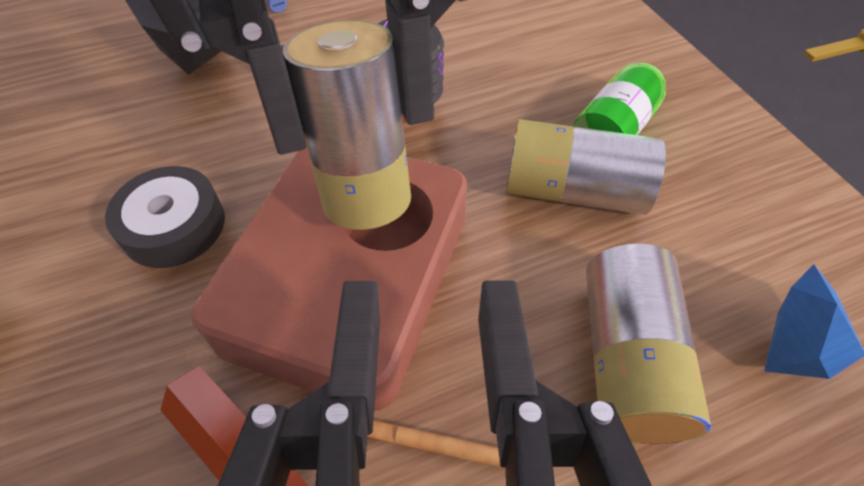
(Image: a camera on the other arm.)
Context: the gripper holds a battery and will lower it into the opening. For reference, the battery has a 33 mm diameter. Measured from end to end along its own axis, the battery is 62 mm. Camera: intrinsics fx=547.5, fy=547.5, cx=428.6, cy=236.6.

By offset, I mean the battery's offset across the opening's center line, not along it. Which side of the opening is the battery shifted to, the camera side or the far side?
The camera side, 1 mm.

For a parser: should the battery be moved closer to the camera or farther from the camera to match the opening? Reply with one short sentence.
It should be moved farther from the camera.

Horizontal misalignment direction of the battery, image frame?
left

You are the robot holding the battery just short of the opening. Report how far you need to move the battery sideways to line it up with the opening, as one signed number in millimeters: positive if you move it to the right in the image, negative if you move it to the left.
+7 mm

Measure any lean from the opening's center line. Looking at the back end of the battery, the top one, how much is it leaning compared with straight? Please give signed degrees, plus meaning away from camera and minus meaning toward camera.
+11°

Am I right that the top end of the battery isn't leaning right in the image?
Yes
